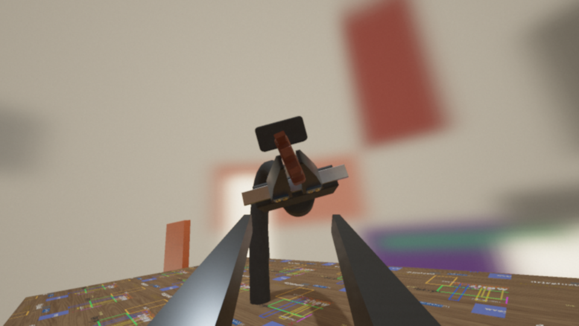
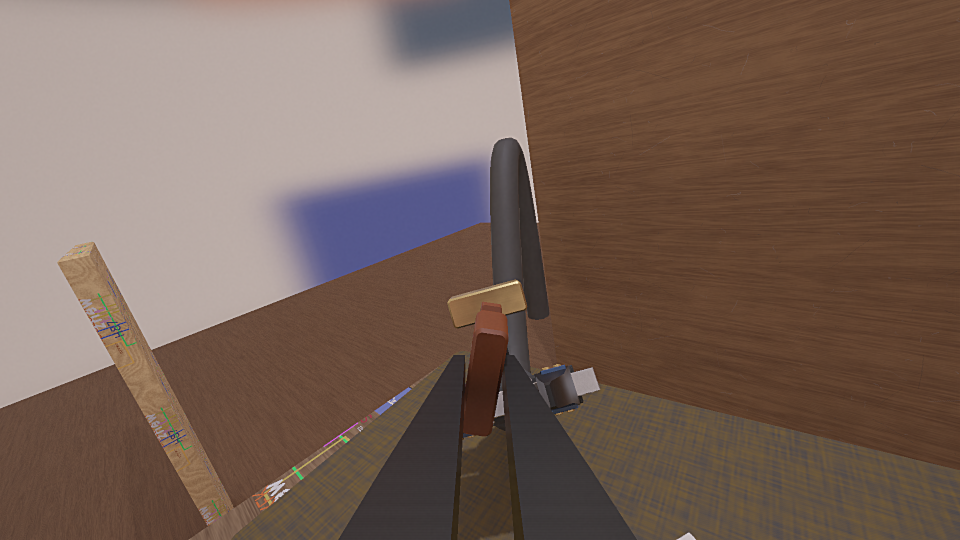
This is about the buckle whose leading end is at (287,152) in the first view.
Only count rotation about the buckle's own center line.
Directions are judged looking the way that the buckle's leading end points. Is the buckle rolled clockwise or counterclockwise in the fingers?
clockwise
